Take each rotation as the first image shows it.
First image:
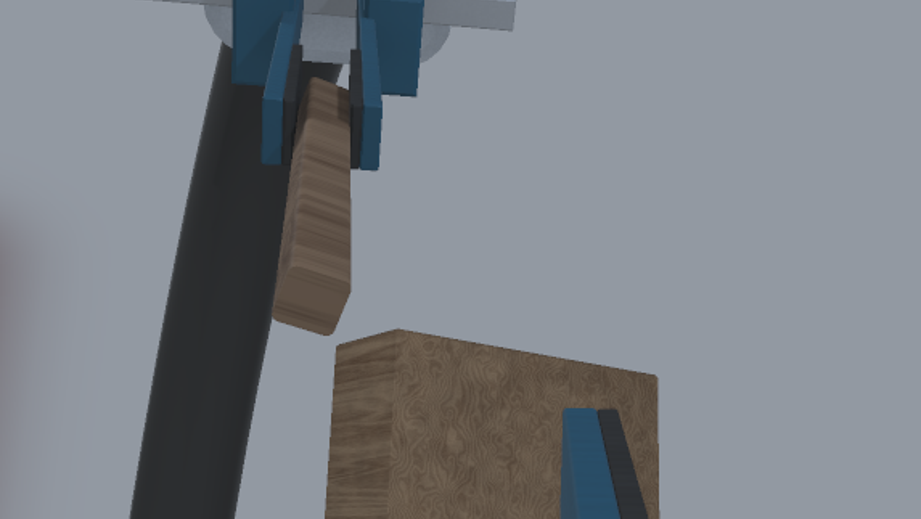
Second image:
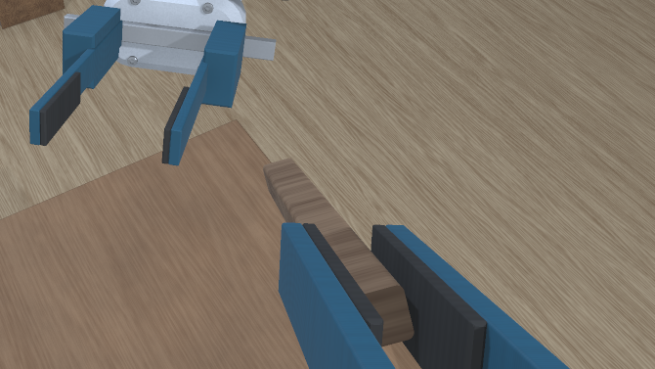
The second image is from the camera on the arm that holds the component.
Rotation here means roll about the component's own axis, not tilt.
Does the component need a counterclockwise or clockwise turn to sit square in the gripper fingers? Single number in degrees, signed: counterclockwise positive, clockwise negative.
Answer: 17
